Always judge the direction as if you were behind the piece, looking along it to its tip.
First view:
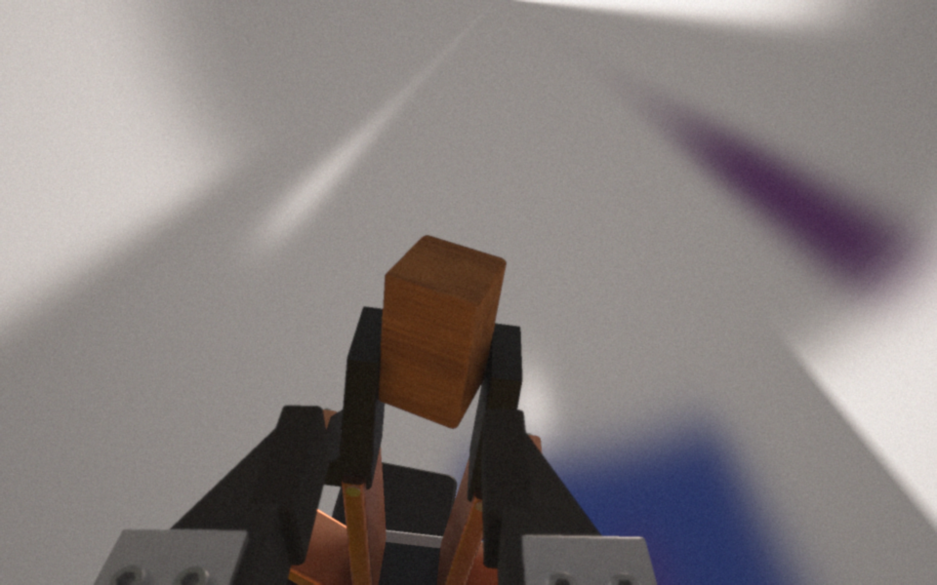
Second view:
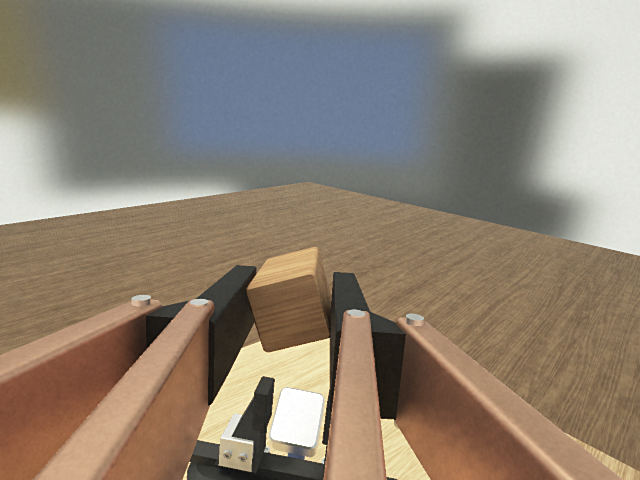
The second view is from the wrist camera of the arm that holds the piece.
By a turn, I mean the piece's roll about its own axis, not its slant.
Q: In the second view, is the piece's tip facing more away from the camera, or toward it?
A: Away

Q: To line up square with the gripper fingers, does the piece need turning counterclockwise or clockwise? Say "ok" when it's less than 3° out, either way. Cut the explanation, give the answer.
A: Clockwise
